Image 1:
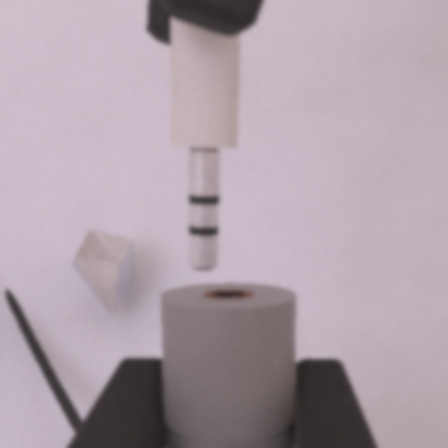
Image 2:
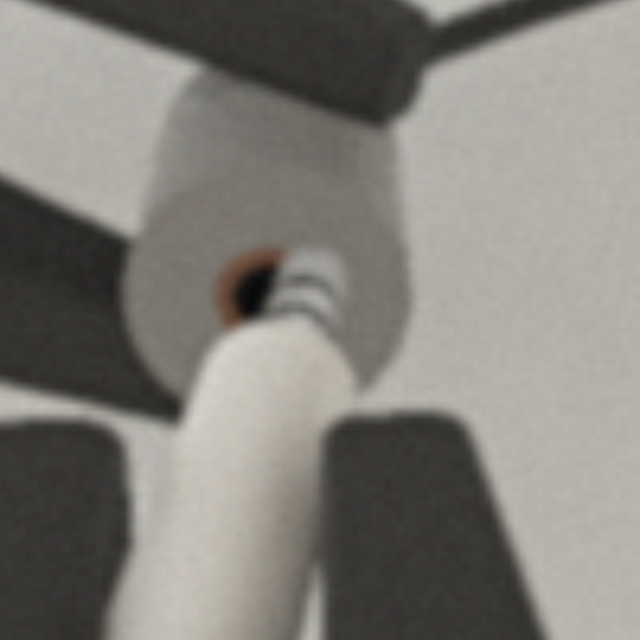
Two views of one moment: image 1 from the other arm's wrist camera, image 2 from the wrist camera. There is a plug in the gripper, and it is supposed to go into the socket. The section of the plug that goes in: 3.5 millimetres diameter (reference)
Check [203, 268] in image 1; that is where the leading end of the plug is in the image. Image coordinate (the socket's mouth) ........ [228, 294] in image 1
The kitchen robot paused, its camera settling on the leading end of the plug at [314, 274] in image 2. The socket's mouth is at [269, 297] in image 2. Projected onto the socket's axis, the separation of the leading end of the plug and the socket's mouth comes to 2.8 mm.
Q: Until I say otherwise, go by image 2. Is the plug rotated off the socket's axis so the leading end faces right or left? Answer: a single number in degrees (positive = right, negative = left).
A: 6
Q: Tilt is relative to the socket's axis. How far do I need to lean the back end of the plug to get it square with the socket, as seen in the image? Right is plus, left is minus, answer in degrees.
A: 6°
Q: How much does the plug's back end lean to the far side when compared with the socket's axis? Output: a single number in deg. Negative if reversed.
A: 1
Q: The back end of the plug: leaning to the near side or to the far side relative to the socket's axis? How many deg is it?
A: 1° to the far side
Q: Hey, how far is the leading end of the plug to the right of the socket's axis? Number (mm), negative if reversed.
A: 2
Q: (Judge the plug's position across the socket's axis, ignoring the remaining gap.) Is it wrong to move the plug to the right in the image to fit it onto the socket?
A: Yes
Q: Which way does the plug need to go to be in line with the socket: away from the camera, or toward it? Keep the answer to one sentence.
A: It needs to go away from the camera.
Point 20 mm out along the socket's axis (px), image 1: [226, 113]
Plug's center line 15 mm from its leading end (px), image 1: [204, 135]
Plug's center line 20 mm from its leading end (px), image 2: [259, 453]
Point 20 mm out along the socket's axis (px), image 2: [256, 470]
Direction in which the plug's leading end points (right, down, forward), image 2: [0.06, -0.42, 0.91]
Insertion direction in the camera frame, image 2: [-0.05, -0.41, 0.91]
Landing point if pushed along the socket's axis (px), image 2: [315, 254]
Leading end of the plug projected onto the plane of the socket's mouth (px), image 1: [203, 291]
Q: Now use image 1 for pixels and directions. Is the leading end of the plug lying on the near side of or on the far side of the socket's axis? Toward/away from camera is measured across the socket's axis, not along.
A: Far side
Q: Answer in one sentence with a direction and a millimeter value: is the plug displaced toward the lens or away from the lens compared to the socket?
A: It is displaced 2 mm away from the lens.
